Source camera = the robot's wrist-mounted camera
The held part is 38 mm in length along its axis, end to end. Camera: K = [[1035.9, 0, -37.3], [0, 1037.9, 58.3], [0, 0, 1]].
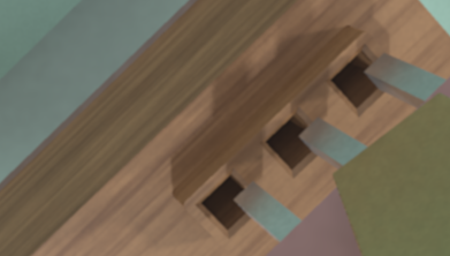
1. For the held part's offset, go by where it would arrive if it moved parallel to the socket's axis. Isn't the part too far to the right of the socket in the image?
Yes

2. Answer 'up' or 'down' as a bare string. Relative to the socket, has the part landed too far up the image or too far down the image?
up

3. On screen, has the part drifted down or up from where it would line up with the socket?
Up

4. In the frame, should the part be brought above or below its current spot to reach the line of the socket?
Below

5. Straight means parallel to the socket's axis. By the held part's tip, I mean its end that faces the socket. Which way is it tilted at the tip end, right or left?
left

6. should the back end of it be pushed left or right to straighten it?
left

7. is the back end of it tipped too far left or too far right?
right

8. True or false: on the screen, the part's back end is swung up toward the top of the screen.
False
